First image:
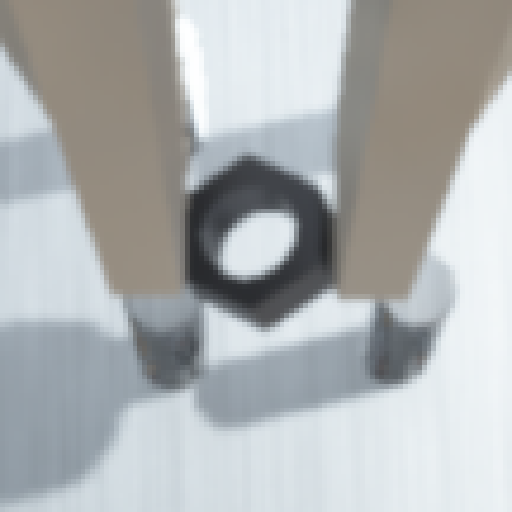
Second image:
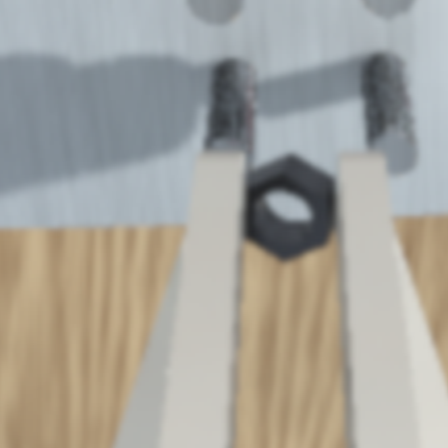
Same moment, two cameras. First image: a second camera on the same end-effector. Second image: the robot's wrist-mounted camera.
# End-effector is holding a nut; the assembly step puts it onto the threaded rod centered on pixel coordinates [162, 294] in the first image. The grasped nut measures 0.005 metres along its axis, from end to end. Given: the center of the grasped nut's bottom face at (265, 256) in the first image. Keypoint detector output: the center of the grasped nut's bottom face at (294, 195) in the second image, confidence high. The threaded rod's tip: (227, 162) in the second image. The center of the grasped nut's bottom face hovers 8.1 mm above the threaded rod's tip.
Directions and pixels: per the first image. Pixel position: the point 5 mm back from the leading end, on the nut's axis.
(248, 231)
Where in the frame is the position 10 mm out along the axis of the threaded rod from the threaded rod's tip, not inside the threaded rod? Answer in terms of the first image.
(155, 255)
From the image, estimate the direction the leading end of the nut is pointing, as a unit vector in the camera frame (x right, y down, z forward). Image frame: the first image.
[0.31, 0.28, 0.91]
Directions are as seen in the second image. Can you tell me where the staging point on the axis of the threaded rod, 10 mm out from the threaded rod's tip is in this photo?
(224, 210)
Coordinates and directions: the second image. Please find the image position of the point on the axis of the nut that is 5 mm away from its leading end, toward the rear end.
(283, 218)
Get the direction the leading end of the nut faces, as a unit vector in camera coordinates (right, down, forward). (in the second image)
[0.23, -0.30, 0.93]
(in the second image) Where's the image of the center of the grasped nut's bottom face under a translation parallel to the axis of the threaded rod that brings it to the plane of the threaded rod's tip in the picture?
(293, 157)
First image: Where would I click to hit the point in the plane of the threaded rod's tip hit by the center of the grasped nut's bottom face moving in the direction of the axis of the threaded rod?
(264, 287)
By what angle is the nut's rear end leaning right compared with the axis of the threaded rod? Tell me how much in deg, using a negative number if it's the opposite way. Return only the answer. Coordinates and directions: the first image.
-13
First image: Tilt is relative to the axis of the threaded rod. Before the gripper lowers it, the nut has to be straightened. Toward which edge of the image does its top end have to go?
Right
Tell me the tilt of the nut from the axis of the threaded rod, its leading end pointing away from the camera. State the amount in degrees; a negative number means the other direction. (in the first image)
-4
